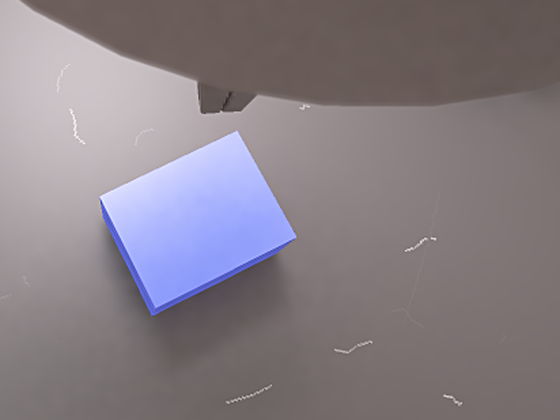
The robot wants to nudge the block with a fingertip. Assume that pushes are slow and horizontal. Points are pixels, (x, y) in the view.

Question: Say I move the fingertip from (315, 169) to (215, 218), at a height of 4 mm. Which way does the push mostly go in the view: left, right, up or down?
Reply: left

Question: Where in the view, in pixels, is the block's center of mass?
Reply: (193, 226)

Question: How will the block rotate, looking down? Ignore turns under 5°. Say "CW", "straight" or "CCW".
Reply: straight
